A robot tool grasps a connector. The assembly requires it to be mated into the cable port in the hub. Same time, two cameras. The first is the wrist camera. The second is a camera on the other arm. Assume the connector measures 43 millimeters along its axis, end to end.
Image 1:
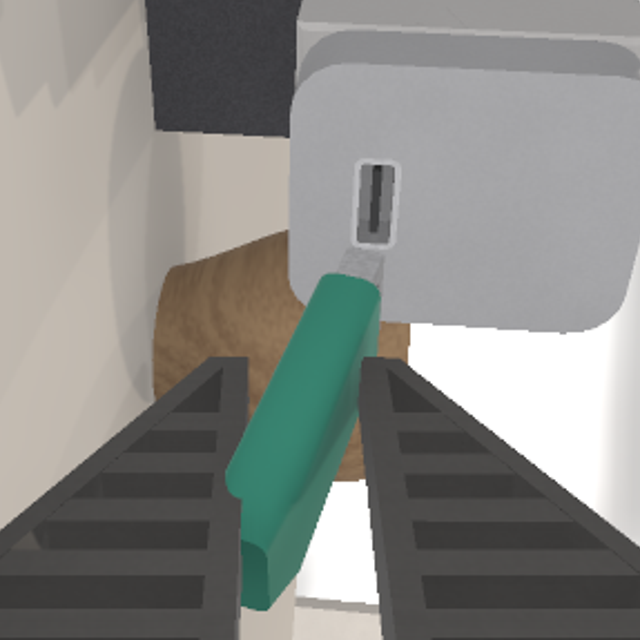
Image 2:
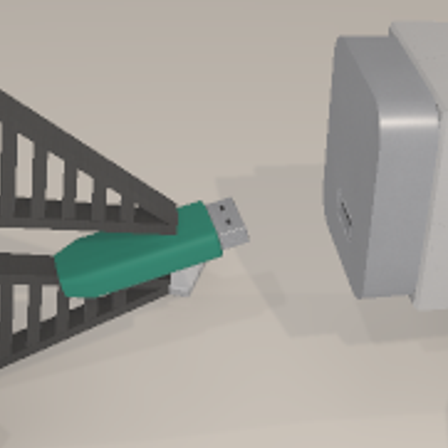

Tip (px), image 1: (364, 289)
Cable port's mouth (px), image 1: (375, 205)
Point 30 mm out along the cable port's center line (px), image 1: (369, 327)
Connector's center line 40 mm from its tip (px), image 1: (252, 549)
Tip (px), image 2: (240, 218)
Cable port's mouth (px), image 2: (344, 215)
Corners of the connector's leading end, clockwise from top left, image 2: (231, 196), (245, 226), (250, 242), (235, 211)
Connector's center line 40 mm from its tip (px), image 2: (72, 272)
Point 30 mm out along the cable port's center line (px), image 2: (219, 222)
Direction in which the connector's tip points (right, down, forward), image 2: [0.91, -0.32, 0.26]
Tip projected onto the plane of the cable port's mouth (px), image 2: (341, 213)
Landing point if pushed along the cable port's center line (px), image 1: (370, 192)

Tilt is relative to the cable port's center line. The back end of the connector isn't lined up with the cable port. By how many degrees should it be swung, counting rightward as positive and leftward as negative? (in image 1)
+14°

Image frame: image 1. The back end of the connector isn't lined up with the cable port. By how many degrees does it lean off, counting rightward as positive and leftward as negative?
-14°

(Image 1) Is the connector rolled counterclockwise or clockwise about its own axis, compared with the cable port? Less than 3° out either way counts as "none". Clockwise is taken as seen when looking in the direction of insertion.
none

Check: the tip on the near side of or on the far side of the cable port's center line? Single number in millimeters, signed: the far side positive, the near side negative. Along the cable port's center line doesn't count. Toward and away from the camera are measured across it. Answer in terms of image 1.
-2

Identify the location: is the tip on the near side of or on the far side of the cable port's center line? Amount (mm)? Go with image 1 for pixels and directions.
Near side, 2 mm

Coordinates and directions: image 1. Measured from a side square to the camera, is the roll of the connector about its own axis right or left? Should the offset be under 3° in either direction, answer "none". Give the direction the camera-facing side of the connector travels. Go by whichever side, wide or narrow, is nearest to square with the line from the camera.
Left

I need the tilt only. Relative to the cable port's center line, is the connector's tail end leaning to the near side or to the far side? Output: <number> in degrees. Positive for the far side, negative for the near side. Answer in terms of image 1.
+6

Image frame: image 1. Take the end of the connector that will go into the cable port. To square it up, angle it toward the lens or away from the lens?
Away from the lens

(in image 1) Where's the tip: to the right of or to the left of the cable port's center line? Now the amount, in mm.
Left, 1 mm

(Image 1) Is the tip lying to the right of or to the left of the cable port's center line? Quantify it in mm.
Left, 1 mm
